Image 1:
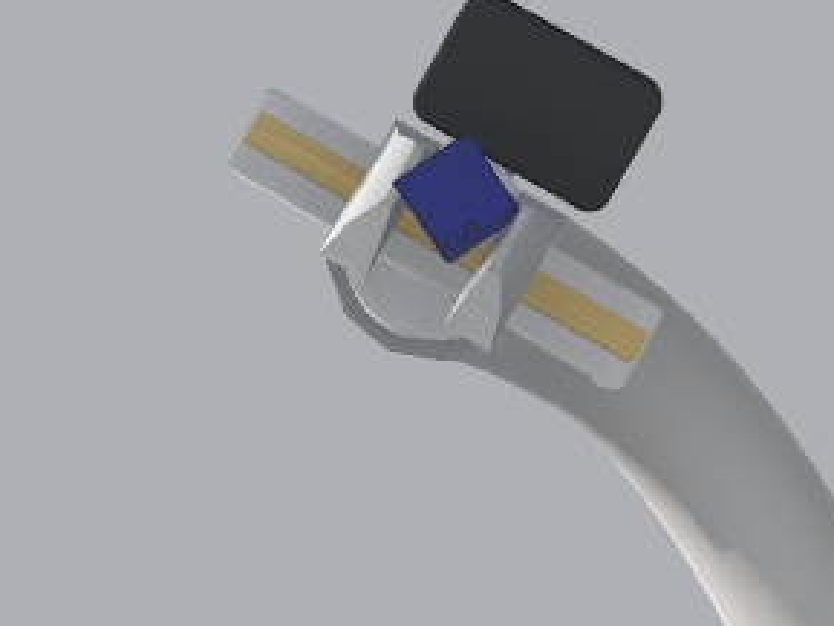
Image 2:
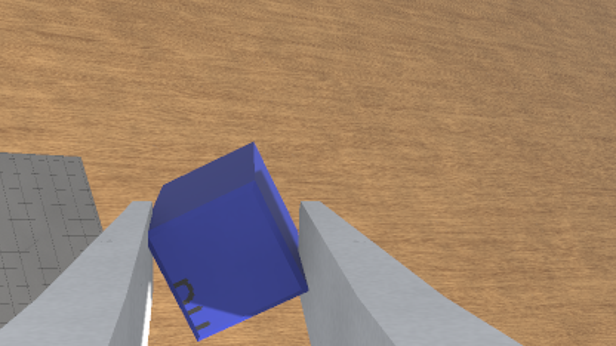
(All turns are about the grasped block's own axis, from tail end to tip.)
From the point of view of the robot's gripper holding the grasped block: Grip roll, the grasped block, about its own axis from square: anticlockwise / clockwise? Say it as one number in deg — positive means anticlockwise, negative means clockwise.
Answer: 27
